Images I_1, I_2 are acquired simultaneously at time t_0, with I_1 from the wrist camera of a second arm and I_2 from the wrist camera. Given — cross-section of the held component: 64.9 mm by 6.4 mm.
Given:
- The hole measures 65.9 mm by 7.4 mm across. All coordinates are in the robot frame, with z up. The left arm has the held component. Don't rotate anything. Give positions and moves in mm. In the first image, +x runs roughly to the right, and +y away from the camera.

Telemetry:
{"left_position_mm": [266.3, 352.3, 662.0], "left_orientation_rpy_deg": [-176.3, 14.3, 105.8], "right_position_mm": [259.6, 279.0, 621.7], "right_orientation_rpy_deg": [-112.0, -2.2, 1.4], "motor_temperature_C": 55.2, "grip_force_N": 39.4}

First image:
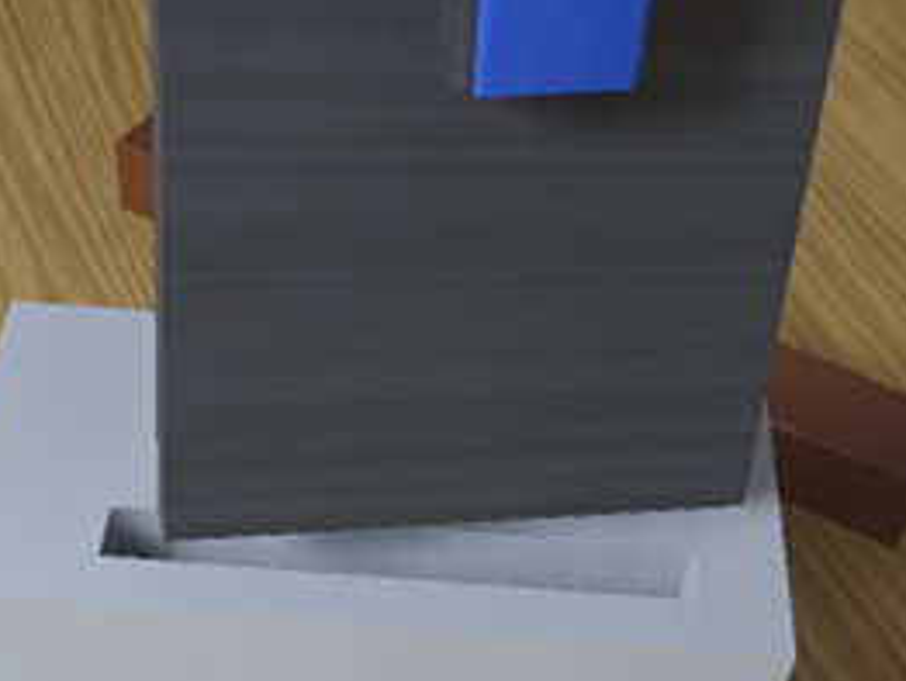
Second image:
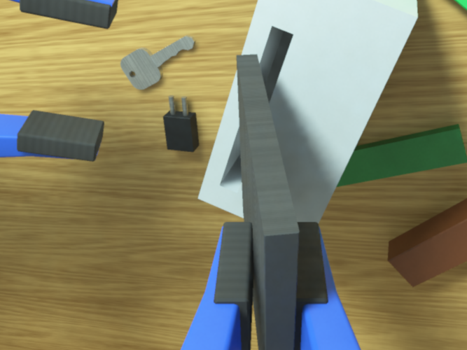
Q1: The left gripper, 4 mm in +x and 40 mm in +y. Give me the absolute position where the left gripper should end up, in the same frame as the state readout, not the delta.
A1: [270.3, 392.3, 662.0]
